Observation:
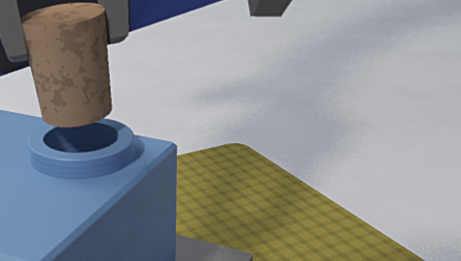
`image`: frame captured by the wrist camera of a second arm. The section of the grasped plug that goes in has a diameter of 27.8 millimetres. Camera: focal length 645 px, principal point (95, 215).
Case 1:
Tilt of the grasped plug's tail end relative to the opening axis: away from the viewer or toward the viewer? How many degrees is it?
toward, 0.5°
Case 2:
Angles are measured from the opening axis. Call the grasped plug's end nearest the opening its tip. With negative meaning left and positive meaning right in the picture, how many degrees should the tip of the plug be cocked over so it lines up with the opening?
-4.5°
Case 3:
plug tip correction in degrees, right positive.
-4.5
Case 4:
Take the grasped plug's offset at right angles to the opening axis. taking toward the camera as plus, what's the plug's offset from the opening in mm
-6 mm
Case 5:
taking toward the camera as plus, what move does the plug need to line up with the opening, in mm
+6 mm
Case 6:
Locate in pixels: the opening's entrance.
(81, 136)
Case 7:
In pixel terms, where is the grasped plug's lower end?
(77, 112)
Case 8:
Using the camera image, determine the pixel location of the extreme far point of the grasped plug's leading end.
(76, 99)
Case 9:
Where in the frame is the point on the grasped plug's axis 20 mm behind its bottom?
(69, 59)
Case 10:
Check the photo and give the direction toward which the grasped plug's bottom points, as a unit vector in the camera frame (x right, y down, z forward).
[0.13, 0.85, 0.51]
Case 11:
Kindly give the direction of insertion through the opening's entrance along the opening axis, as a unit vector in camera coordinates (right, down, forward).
[0.05, 0.86, 0.51]
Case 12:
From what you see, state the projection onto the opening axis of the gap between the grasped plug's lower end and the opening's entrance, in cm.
0.7 cm
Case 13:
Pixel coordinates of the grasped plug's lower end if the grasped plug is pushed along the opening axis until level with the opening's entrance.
(78, 130)
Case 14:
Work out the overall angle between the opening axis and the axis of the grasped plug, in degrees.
4.5°
